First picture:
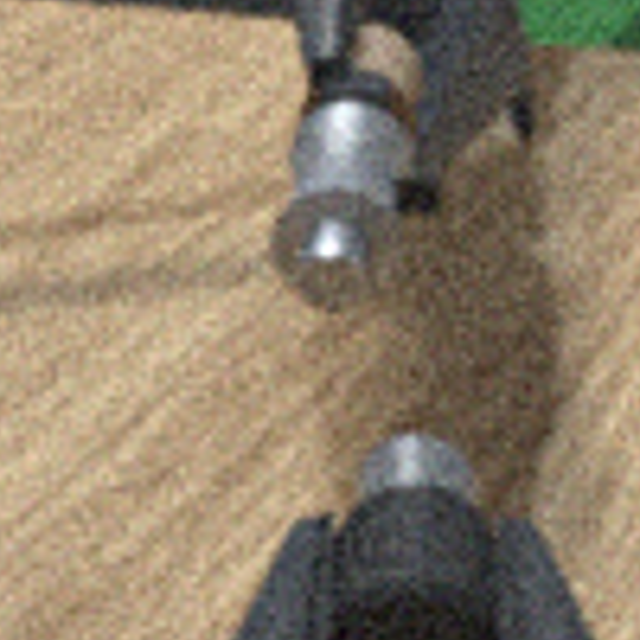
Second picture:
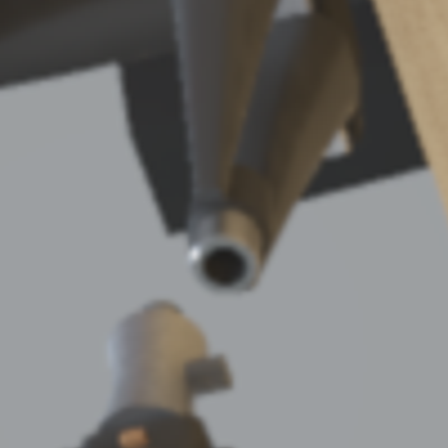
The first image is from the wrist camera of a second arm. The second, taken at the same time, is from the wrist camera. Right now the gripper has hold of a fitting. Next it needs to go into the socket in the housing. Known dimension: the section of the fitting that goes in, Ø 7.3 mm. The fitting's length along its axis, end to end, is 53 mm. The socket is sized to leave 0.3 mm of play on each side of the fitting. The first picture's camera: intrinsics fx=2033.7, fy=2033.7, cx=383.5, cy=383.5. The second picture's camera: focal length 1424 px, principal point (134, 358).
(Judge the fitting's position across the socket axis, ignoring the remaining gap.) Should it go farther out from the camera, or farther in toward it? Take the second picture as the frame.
Farther out from the camera, 6.1 mm.
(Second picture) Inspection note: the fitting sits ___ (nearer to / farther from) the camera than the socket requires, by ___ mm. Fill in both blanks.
Nearer to, 6.1 mm
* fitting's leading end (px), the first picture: (330, 284)
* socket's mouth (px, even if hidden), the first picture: (416, 482)
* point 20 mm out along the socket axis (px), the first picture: (417, 366)
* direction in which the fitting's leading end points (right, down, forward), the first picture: [-0.06, 0.53, -0.84]
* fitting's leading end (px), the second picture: (161, 319)
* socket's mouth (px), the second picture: (224, 266)
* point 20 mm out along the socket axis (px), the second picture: (216, 334)
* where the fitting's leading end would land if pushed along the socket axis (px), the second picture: (177, 227)
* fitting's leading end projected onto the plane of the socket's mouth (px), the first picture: (318, 435)
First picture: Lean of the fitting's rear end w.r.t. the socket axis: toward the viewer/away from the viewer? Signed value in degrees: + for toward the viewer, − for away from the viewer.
-2
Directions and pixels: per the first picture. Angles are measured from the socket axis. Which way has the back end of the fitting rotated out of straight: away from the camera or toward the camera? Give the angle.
Away from the camera, 2°
